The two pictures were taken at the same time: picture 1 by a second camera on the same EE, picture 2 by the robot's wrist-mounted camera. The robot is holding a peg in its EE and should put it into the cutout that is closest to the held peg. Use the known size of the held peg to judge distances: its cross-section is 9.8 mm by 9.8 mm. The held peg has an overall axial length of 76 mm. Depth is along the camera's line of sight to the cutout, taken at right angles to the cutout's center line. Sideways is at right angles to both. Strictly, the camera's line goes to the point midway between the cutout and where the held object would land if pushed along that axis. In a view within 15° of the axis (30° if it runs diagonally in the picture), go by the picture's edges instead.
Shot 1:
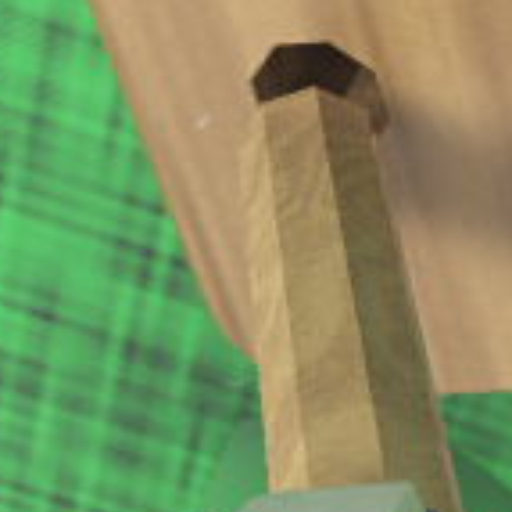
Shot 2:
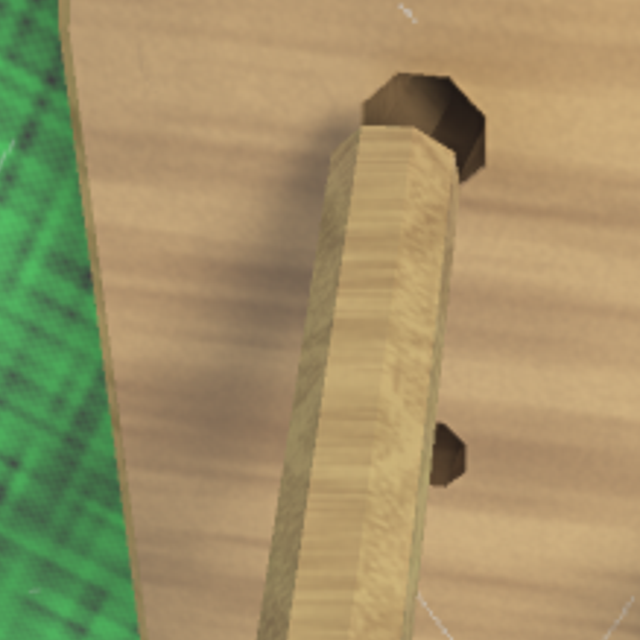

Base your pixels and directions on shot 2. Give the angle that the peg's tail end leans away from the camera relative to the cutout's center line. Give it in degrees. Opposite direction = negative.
+18.0
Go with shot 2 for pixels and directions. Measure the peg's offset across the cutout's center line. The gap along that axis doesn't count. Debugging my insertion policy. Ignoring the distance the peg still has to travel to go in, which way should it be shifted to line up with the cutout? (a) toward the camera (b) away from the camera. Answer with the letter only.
a
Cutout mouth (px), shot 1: [319, 101]
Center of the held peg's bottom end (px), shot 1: [309, 150]
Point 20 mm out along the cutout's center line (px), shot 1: [234, 256]
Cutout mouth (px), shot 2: [424, 134]
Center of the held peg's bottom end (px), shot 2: [397, 167]
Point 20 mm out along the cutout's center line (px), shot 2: [363, 240]
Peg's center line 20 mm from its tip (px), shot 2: [371, 367]
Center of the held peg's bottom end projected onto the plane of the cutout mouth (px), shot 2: [412, 140]
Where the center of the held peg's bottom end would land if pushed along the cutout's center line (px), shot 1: [331, 111]
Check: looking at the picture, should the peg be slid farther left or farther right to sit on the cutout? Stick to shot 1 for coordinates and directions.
Farther left
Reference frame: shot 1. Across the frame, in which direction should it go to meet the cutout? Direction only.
left
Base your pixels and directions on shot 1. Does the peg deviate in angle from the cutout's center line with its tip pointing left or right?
Left
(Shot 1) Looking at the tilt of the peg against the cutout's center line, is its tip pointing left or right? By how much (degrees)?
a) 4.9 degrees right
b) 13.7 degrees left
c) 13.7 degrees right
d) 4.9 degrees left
b
